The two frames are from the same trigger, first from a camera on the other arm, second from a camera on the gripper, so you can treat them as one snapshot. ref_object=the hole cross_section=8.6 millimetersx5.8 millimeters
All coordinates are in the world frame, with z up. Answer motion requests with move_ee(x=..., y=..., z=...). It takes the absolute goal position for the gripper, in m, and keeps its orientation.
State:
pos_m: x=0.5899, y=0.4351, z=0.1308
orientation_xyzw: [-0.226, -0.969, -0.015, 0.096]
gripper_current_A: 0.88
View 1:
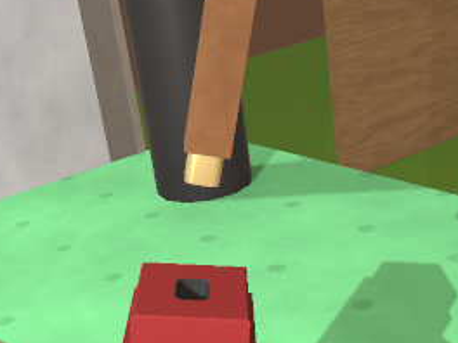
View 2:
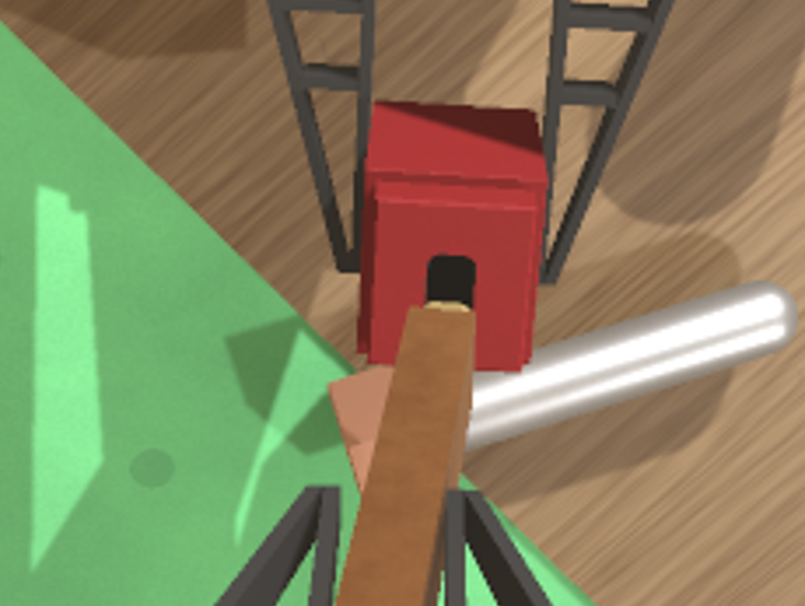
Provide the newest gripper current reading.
0.88 A

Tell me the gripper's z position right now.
0.1308 m
